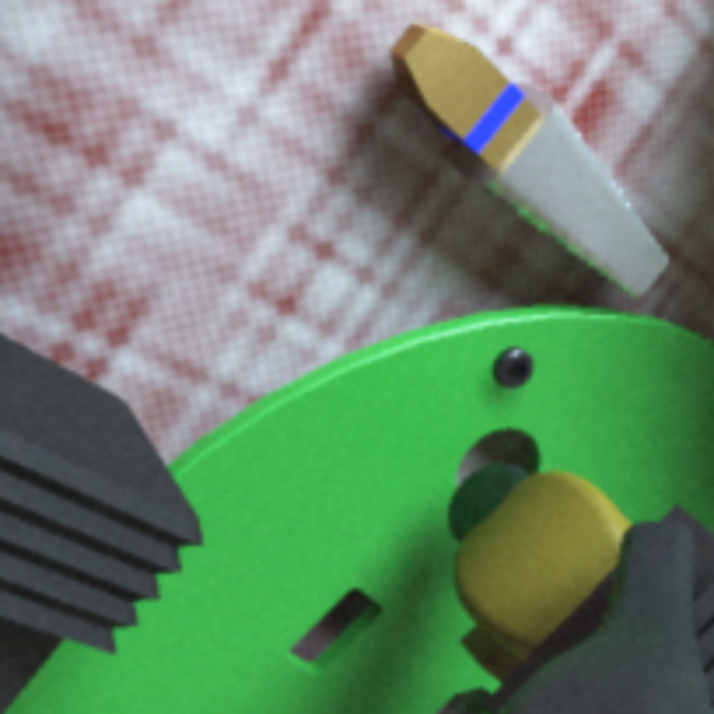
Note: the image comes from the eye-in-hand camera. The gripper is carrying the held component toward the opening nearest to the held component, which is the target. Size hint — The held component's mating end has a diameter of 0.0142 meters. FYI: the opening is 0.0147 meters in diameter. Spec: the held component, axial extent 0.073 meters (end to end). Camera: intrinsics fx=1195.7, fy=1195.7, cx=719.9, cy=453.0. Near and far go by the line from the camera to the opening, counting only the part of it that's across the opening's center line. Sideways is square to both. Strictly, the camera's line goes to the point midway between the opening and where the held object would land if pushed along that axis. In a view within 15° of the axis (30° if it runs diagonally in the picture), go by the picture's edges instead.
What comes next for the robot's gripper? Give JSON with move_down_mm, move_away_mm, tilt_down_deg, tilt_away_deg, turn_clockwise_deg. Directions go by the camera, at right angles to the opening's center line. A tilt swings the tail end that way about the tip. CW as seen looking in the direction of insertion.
{"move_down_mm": -4.7, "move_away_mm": 3.3, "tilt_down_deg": 0, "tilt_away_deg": 0, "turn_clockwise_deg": 0}
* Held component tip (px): x=489, y=503
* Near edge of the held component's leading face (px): x=464, y=479
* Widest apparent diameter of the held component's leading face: 91 px
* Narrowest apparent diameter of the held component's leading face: 68 px
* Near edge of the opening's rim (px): x=473, y=443
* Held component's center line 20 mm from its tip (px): x=556, y=571
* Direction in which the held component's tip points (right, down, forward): [-0.59, -0.45, 0.67]
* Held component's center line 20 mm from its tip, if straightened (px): x=556, y=571
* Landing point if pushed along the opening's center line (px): x=465, y=479
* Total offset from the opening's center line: 6 mm
